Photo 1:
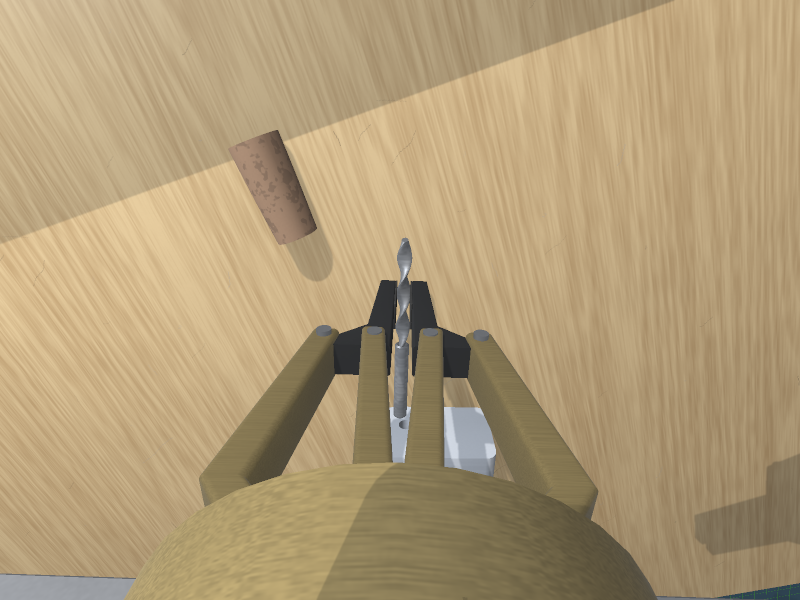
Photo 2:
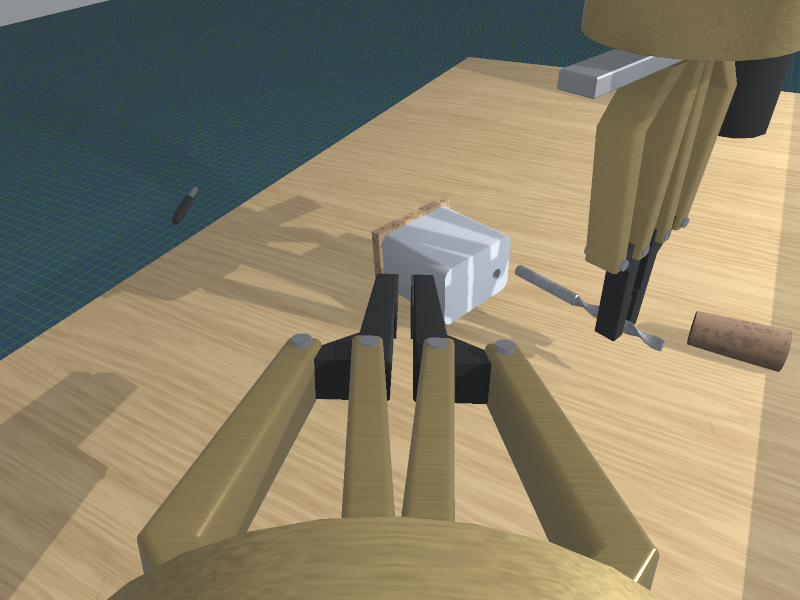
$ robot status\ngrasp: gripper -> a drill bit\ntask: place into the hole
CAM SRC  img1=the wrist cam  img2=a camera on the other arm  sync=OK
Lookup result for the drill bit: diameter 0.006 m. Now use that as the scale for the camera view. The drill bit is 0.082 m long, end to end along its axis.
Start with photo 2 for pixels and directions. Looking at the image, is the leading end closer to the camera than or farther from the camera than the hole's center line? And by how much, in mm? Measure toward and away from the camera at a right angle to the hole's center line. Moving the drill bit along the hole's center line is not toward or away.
3 mm closer
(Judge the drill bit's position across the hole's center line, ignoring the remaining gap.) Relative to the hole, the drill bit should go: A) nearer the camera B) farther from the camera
B
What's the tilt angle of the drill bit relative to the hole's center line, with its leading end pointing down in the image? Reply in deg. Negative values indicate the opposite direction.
-1
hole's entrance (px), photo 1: [405, 424]
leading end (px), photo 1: [399, 414]
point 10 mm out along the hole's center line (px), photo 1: [405, 407]
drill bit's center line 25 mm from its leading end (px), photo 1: [401, 368]
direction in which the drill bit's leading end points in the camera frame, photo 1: [-0.02, 0.92, 0.40]
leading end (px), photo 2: [517, 269]
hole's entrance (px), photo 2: [496, 274]
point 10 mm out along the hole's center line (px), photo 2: [510, 282]
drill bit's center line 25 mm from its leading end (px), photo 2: [556, 290]
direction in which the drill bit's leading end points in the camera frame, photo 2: [-0.66, -0.45, 0.61]
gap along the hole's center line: 12 mm
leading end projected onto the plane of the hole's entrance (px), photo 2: [500, 260]
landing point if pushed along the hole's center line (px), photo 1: [400, 435]
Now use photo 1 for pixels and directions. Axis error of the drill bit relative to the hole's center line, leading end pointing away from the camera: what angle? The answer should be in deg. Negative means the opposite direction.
0
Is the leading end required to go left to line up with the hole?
no
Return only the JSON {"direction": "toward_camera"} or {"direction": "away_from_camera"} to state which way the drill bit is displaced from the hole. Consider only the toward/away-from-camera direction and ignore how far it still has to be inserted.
{"direction": "toward_camera"}
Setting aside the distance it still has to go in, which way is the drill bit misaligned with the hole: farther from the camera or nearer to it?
Nearer
